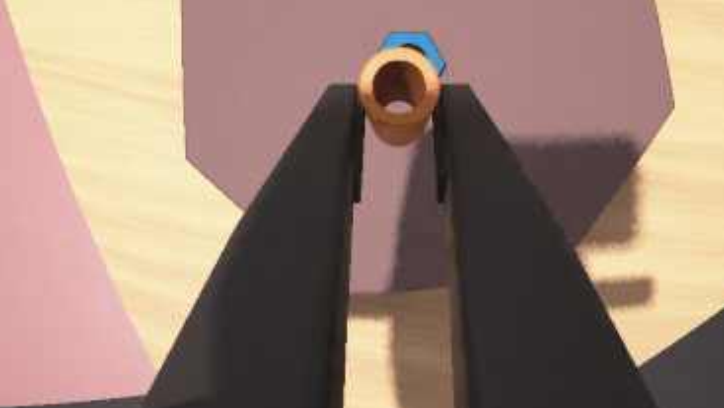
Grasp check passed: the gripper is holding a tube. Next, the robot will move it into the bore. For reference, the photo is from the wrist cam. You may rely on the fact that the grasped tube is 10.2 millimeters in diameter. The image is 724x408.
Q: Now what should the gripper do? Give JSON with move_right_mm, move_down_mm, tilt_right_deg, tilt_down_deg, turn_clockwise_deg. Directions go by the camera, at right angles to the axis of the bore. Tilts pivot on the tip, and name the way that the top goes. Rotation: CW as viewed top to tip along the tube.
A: {"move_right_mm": 2.7, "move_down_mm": -26.4, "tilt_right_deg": 0, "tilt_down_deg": -3, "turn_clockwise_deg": 0}
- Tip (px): (398, 119)
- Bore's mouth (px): (408, 63)
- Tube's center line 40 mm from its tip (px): (398, 91)
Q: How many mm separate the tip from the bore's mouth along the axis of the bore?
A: Unclear when looking along the axis: about 69 to 92 mm. A look from the side would help.
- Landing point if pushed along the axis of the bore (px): (398, 154)
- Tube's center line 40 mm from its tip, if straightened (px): (398, 78)
